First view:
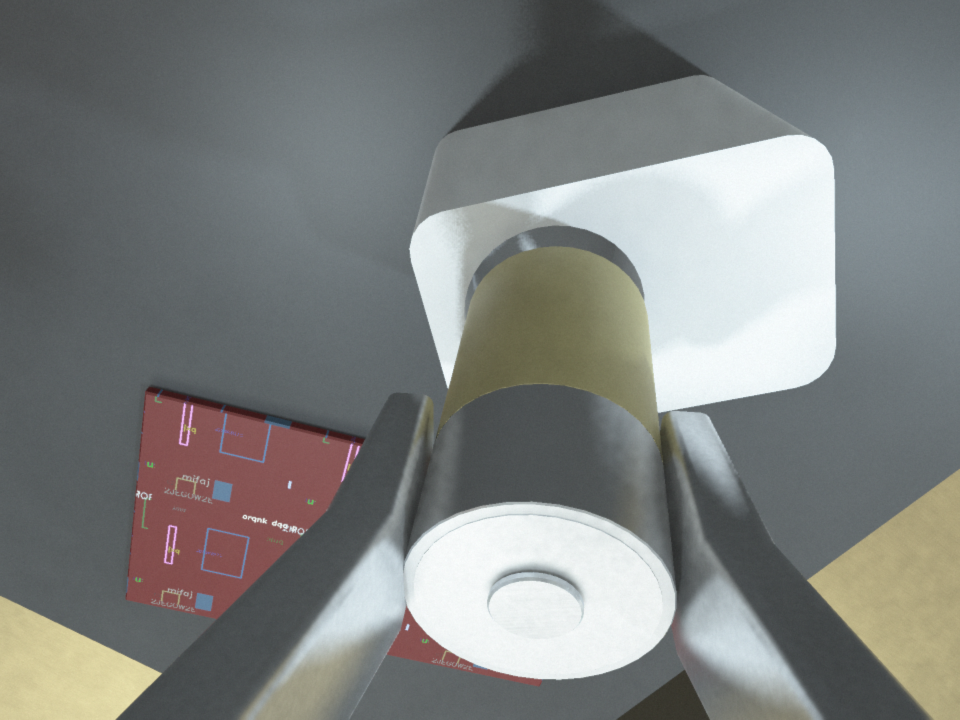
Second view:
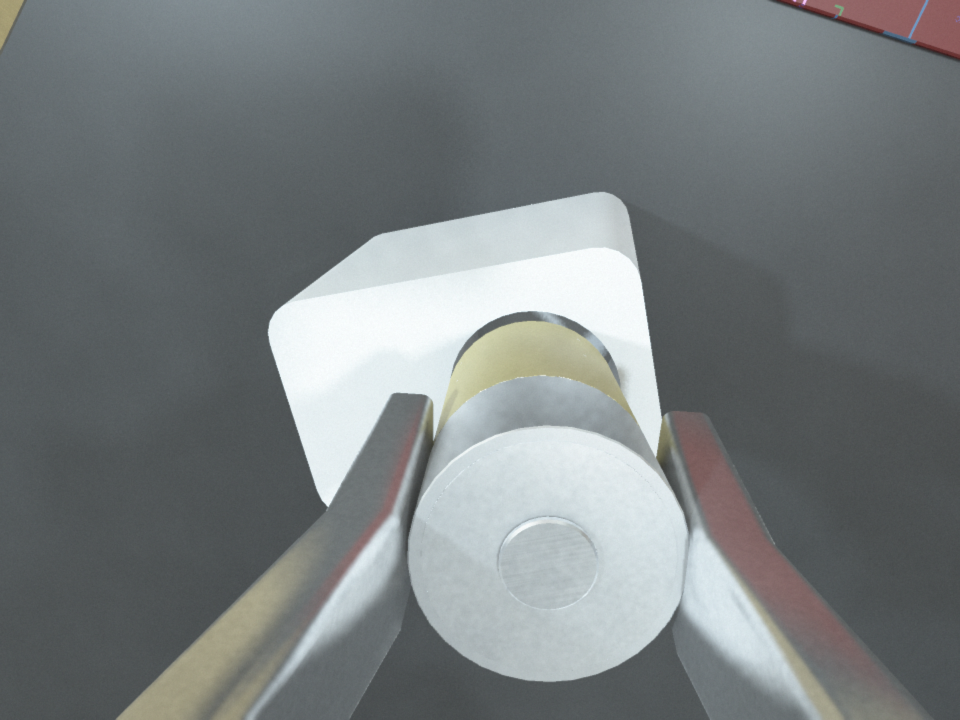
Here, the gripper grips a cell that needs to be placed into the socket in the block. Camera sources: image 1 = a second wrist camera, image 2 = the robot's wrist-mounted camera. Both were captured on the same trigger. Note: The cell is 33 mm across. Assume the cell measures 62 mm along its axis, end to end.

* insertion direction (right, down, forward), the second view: [0.15, -0.35, 0.92]
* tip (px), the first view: [556, 326]
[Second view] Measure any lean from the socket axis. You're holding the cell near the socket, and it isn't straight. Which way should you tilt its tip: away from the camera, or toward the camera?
toward
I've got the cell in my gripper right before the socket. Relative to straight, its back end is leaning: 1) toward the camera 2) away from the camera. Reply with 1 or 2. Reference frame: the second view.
1
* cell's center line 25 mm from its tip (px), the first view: [550, 411]
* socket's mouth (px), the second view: [534, 392]
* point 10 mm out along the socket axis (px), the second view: [529, 413]
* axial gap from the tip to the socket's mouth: 5.9 mm
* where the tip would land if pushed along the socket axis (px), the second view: [534, 392]
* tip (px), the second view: [531, 404]
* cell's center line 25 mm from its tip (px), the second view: [536, 450]
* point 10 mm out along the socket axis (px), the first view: [558, 335]
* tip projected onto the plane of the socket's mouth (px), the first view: [554, 312]
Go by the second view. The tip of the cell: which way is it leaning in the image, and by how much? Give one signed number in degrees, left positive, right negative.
5°
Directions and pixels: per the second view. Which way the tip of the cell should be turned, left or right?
It should be turned to the right.
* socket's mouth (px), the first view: [554, 312]
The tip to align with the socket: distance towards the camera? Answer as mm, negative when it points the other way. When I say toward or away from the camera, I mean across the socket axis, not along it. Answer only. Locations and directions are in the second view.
-0.1
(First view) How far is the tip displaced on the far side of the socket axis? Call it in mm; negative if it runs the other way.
0.1
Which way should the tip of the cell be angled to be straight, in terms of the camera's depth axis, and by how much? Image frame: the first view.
Away from the camera, 6°
